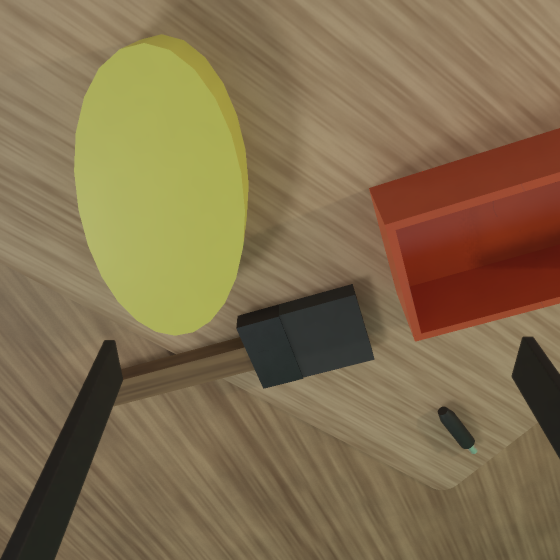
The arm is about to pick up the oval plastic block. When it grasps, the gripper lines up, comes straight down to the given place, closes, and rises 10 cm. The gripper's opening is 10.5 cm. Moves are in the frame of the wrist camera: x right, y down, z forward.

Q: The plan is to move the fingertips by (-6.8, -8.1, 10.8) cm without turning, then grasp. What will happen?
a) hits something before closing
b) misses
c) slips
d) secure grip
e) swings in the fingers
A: d

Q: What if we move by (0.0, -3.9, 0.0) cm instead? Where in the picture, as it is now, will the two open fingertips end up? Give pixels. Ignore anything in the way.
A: (119, 213) and (516, 210)

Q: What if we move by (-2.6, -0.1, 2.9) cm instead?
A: (68, 342) and (395, 340)

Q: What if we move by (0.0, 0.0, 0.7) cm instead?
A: (127, 355) and (504, 352)

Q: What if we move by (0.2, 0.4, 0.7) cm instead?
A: (134, 370) and (511, 367)
